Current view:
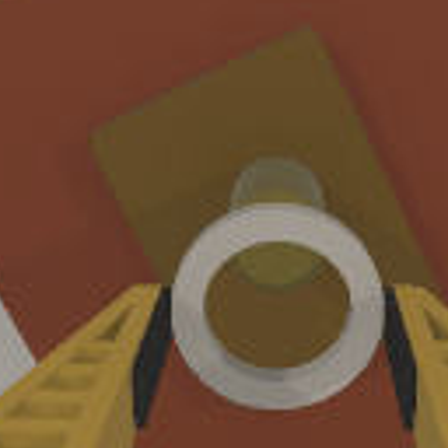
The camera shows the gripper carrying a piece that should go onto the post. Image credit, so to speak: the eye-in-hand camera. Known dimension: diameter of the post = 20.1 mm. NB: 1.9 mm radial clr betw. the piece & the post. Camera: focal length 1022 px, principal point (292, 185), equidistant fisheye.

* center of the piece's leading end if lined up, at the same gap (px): (276, 293)
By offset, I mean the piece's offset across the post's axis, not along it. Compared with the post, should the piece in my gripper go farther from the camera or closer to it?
It should go closer to the camera.
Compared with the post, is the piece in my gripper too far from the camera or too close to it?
It's too far from the camera.
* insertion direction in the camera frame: [-0.01, -0.23, 0.97]
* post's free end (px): (276, 245)
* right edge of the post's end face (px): (319, 245)
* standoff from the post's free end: 0.0281 m
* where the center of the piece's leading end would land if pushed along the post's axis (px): (277, 252)
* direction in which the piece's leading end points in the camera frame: [-0.03, -0.23, 0.97]
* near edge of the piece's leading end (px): (277, 201)
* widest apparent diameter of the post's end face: 85 px
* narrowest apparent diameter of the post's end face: 81 px
